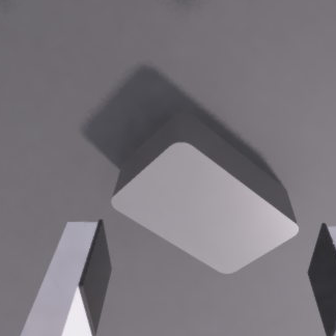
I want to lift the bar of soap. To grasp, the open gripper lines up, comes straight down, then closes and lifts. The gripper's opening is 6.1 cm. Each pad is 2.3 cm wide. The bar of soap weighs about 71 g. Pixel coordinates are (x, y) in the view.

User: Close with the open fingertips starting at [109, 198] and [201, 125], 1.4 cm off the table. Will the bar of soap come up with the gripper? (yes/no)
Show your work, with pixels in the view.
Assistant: Way in: clear.
The fingers overlap it by 0.9 cm from their tips.
Width at the pads: 5.0 cm
Once gripped, the pads press on it head-on.
Weight: about 71 g
Center of mass: [206, 198], 3.3 cm horizontally from the middle of where it's gripped
The pads can hold that.
Answer: yes
